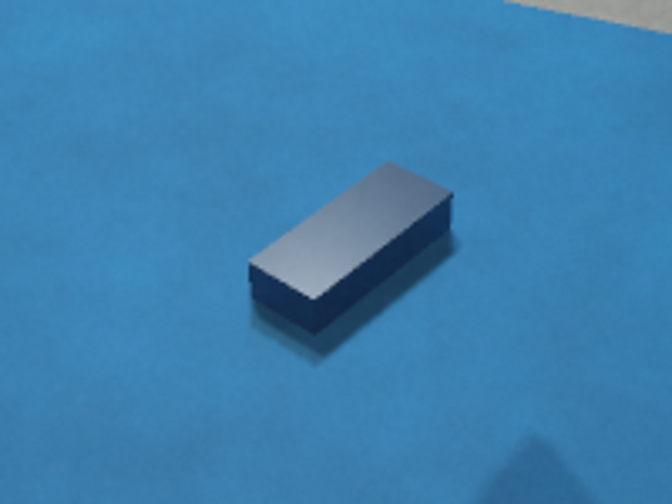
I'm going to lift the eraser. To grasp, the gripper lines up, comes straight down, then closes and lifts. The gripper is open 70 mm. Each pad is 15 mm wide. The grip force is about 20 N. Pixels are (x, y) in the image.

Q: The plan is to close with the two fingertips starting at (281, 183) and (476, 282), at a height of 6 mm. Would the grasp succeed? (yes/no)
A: yes
